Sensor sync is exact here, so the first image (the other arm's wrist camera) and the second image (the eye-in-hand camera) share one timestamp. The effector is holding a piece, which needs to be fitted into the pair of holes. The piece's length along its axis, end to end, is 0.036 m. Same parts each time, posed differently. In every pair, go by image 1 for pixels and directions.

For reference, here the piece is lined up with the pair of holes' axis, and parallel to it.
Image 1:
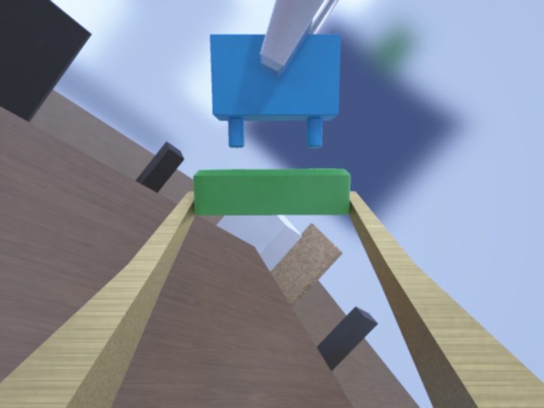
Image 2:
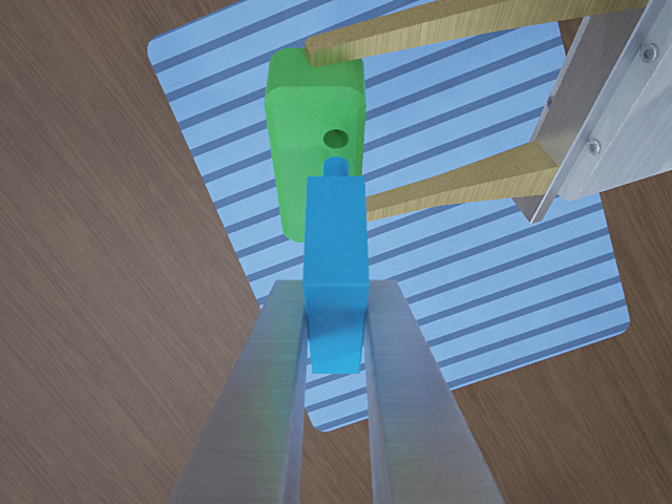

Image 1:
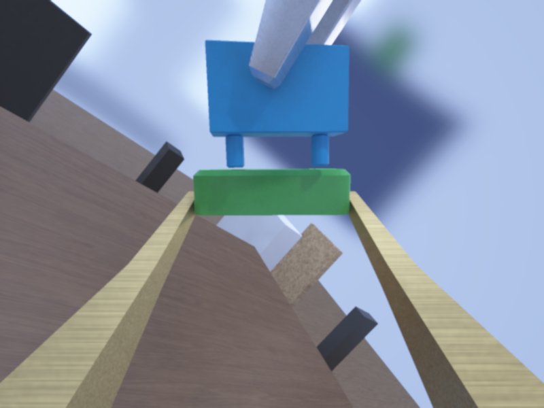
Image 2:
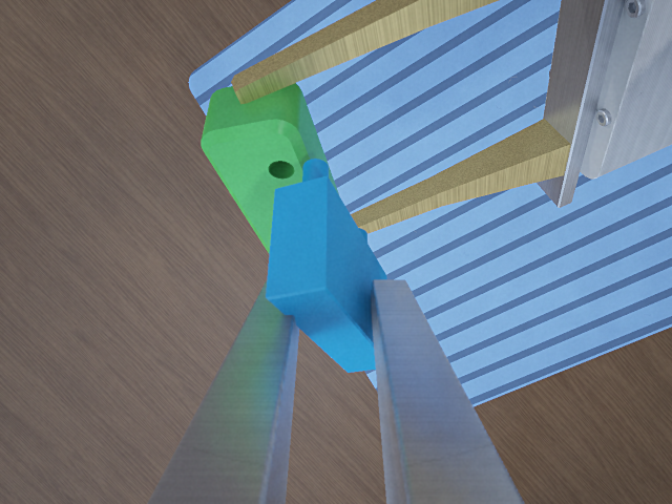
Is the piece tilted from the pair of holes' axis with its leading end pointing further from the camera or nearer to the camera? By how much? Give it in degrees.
0 deg

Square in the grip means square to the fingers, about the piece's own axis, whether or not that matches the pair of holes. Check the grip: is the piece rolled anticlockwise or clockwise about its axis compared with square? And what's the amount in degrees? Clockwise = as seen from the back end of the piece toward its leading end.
21 deg anticlockwise

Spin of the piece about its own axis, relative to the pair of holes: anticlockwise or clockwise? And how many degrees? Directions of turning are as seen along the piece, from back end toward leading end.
8 deg anticlockwise

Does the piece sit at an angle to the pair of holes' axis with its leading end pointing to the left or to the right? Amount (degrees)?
1 deg right

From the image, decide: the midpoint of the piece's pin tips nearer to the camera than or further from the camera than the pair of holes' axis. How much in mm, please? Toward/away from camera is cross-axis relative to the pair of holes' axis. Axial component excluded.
10.4 mm nearer

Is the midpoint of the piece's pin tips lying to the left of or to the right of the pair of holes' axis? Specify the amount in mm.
1.2 mm right

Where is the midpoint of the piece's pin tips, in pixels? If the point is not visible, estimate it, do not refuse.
[278, 166]

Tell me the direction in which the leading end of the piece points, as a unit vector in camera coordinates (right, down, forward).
[0.02, 0.99, 0.14]

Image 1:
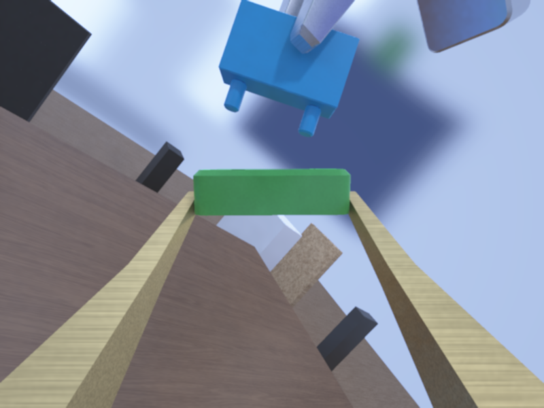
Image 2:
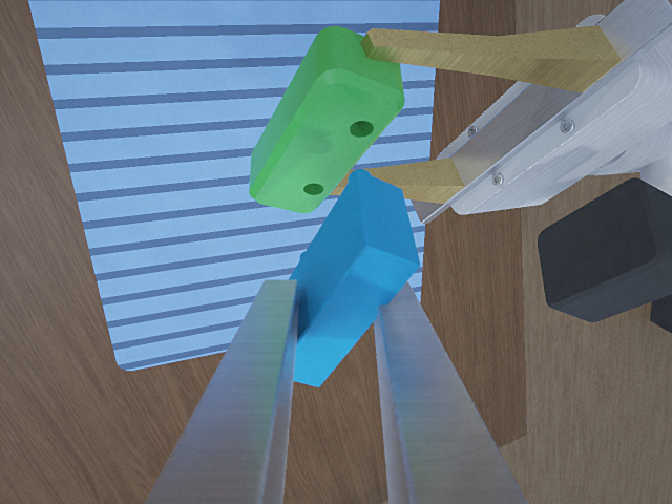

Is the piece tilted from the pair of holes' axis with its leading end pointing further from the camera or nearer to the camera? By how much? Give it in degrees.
10 deg nearer

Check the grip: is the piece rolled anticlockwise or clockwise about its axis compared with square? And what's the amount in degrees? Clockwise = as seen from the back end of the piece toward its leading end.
27 deg clockwise

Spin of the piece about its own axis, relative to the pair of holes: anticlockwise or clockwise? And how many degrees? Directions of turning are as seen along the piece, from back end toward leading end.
1 deg clockwise

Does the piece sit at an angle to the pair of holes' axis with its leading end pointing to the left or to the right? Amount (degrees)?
19 deg left

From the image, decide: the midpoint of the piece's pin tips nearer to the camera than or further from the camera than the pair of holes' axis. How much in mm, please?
0.0 mm

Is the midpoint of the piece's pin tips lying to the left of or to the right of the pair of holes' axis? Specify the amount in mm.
2.6 mm left

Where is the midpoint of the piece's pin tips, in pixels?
[267, 122]

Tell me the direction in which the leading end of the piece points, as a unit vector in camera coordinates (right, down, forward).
[-0.32, 0.95, -0.03]
